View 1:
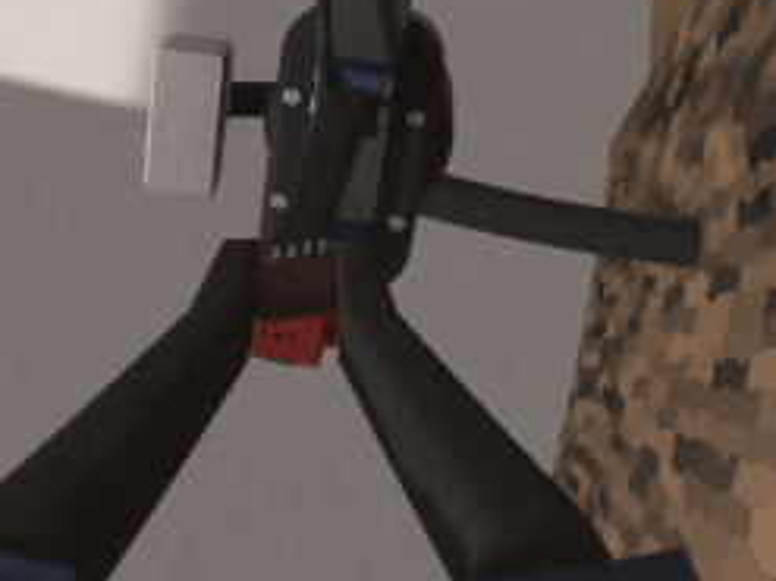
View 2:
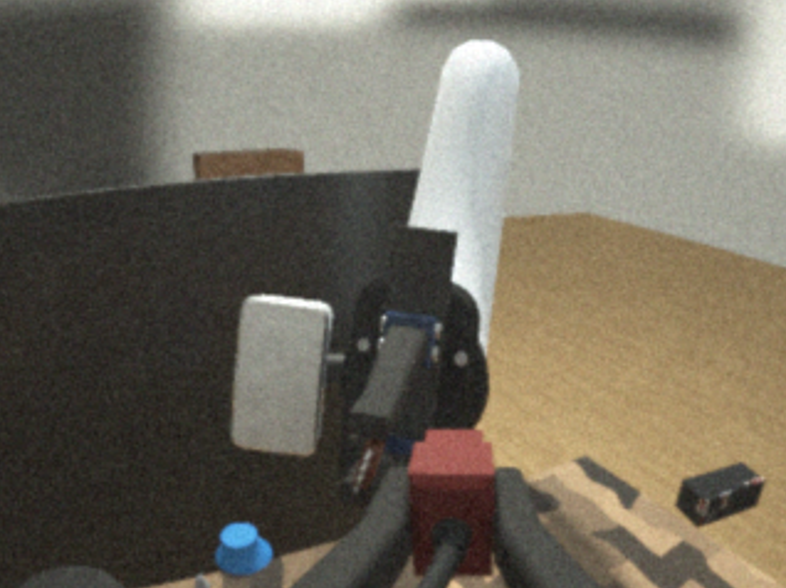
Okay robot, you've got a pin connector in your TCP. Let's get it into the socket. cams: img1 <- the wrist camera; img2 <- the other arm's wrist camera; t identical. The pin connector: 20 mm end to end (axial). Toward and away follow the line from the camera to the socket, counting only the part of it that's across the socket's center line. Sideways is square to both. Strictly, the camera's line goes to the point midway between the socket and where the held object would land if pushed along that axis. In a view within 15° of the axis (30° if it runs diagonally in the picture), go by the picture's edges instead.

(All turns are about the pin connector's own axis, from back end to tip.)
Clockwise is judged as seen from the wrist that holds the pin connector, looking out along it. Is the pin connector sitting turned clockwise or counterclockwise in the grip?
Counterclockwise

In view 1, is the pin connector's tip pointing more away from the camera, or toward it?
Away
